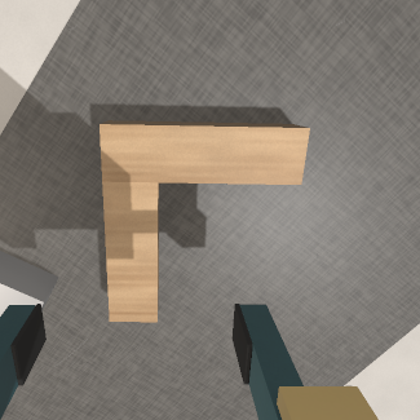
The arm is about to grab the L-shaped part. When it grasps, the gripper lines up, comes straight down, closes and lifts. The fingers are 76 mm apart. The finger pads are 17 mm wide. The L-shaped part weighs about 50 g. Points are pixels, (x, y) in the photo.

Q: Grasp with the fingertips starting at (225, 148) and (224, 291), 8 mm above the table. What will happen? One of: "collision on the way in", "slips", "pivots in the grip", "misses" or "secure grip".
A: collision on the way in
